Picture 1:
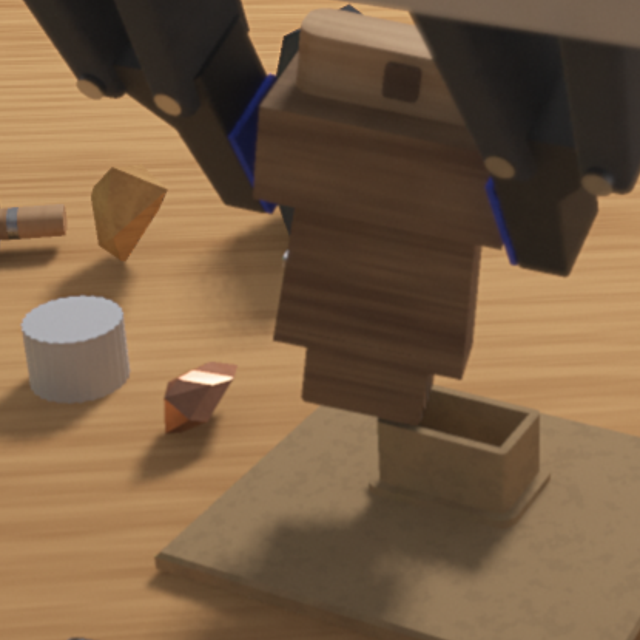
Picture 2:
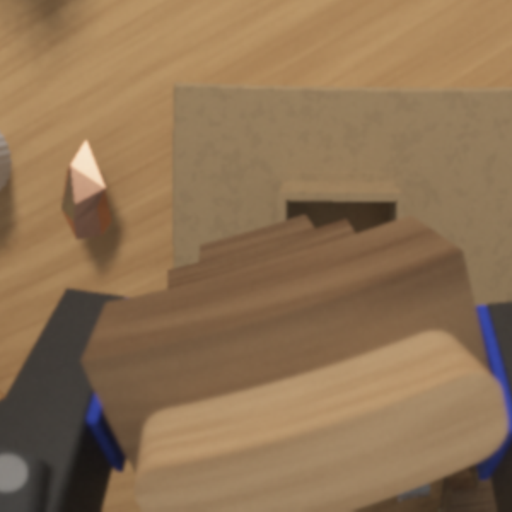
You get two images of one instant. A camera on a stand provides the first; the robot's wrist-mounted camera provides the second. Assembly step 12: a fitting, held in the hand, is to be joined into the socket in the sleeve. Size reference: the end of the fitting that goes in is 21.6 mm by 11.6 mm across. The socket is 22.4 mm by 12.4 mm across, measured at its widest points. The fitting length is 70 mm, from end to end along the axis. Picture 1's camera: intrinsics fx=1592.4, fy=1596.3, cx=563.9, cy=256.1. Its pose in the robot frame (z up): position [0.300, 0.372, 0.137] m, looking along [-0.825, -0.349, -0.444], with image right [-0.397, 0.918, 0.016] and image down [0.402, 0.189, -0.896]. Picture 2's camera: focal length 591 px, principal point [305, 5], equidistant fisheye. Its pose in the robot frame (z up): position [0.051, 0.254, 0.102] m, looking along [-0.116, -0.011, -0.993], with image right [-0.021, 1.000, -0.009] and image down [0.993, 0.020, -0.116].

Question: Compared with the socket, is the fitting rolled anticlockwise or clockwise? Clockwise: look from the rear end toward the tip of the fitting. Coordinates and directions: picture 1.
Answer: anticlockwise
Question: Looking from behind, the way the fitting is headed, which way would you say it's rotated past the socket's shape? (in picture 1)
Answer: Counterclockwise.
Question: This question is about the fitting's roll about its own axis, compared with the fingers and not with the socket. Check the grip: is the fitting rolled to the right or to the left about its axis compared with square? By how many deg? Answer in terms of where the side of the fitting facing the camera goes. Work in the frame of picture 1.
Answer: right, 16.9°
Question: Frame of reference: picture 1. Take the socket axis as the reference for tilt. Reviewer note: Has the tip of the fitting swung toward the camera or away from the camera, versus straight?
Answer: The tip has swung 4.9° away from the camera.
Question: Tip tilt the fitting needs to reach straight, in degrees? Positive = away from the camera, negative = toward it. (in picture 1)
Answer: -4.9°
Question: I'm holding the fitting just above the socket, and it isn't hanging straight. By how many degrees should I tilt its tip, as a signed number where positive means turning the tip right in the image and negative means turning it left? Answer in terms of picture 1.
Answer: 8.2°
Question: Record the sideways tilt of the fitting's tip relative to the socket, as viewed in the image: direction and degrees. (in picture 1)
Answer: Left, 8.2°
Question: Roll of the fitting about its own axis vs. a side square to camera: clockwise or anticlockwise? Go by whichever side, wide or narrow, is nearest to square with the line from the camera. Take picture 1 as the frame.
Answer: clockwise
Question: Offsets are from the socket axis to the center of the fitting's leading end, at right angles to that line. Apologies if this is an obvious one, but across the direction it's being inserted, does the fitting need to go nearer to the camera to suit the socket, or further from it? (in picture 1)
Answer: nearer
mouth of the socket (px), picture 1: [458, 416]
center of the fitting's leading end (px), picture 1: [367, 396]
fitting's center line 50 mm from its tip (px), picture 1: [399, 150]
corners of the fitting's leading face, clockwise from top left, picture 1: [319, 367], [429, 390], [417, 425], [303, 401]
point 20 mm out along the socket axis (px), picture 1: [457, 318]
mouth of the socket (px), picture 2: [340, 230]
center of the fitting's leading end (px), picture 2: [260, 254]
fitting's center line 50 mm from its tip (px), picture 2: [296, 376]
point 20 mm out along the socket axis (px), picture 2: [346, 260]
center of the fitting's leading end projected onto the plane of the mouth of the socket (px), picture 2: [261, 251]
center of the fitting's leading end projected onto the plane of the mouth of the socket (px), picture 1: [368, 409]
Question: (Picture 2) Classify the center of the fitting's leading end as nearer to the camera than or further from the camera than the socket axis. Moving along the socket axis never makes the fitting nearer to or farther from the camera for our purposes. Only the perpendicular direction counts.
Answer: further
